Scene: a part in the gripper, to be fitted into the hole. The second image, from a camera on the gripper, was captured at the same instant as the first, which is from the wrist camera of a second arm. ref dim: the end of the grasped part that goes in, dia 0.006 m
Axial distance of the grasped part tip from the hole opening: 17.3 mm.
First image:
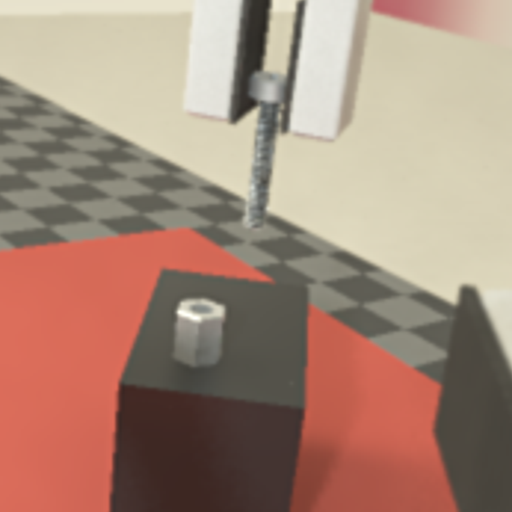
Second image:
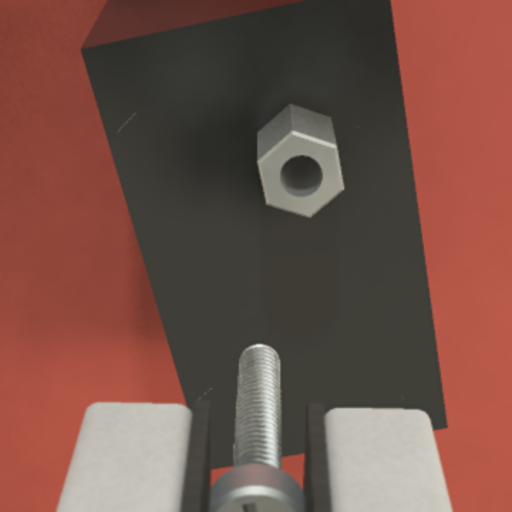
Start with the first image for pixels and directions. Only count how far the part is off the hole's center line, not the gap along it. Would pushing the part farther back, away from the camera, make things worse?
Yes

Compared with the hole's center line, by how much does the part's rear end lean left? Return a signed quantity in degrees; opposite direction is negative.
0

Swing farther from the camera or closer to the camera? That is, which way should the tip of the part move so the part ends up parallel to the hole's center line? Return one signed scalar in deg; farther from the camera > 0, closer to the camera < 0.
-2
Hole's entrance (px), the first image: (201, 308)
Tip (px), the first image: (254, 225)
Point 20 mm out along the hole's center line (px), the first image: (209, 235)
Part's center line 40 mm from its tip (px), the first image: (274, 77)
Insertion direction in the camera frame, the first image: [-0.10, 0.91, 0.41]
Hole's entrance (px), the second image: (301, 176)
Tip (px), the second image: (259, 361)
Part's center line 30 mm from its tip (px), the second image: (257, 480)
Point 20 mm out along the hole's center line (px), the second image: (306, 229)
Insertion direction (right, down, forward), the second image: [-0.02, -0.56, 0.83]
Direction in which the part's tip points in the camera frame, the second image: [-0.01, -0.54, 0.84]
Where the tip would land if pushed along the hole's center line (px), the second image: (259, 307)
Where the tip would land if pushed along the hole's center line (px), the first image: (247, 285)

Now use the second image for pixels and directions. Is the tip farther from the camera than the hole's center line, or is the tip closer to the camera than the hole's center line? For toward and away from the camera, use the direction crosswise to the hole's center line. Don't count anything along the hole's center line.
Farther

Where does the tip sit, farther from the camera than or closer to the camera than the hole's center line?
Farther

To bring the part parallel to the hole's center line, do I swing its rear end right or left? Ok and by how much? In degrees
Right, 1°
